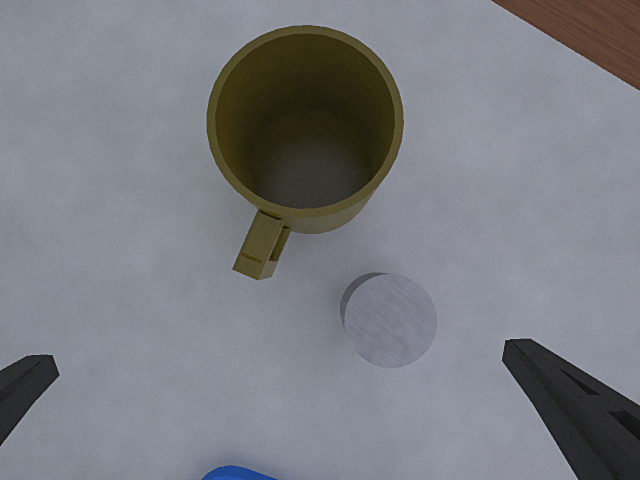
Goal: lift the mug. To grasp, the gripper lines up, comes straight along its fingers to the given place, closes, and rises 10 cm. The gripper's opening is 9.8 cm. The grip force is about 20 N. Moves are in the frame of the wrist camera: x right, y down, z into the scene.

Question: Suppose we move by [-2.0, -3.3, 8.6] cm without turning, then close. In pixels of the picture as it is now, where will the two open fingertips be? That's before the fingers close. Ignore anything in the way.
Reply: [149, 228] and [363, 221]

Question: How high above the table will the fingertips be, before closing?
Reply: 5.0 cm

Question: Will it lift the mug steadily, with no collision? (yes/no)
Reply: yes

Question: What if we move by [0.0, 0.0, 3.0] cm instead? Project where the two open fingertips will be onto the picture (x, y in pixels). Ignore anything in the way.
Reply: [129, 330] and [452, 319]

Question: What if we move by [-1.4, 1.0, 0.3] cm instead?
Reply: [3, 405] and [434, 391]
